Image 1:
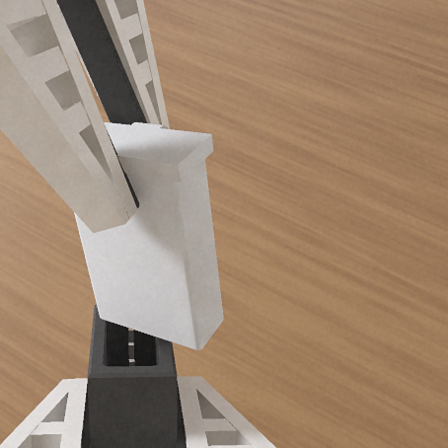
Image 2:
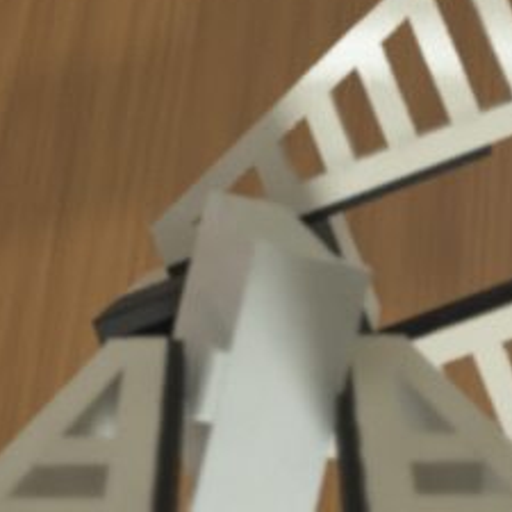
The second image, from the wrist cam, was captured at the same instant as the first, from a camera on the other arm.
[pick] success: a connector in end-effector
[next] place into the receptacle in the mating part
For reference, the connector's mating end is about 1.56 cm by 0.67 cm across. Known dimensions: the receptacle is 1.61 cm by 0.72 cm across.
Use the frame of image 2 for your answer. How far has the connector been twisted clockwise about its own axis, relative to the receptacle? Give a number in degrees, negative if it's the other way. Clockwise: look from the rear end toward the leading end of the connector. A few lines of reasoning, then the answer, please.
Across its leading end, its midline runs from (184, 287) to (268, 305)
Matched to the receptacle, that would run from (210, 256) to (242, 336)
So it's rolled about 54° anticlockwise
Answer: -54

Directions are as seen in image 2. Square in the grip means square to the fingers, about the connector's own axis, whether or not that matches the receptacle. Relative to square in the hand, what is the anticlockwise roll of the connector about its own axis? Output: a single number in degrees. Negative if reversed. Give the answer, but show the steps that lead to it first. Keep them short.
Across its leading end, its midline runs from (184, 287) to (268, 305)
Square in the fingers, that would run from (183, 298) to (269, 294)
So it's rolled about 15° clockwise
Answer: -15

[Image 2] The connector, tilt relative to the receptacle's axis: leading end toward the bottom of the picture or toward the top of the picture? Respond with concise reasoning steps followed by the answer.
Leading end at (226, 296)
20 mm back along its center line: (265, 370)
If it were straight, that would be at (183, 353)
The difference has a component of 16.9 px toward the bottom of the picture
At about 15.93 px/mm, that's 16.9 / 15.93 = 1.1 mm
Its rear end leans asin(1.1 / 20) = 3° that way, so its leading end points toward the top of the picture
Answer: Up

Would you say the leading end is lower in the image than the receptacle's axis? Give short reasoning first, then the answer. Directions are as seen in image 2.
Leading end at (226, 296), receptacle at (228, 343)
Gap along the axis ≈ 3.1 mm
Pushed straight in, it lands at (231, 289)
Its miss has a component of 54.5 px toward the top of the picture
Scale that way ≈ 12.76 px/mm
Offset = 54.5 / 12.76 = 4.3 mm
Answer: No

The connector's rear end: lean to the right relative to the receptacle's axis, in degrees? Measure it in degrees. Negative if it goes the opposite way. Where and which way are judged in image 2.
15

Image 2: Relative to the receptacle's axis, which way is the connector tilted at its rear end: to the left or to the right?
Right
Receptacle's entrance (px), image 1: (131, 334)
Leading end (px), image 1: (160, 319)
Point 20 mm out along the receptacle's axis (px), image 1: (127, 191)
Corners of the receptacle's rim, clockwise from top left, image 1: (105, 308), (154, 306), (161, 365), (102, 366)
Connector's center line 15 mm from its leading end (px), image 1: (142, 222)
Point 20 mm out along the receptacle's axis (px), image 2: (187, 408)
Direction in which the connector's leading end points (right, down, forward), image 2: [-0.12, -0.01, 0.99]
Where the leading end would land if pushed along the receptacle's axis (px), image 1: (160, 340)

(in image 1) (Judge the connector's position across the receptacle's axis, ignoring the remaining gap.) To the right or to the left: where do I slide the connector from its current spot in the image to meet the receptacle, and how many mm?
To the left, 3.9 mm
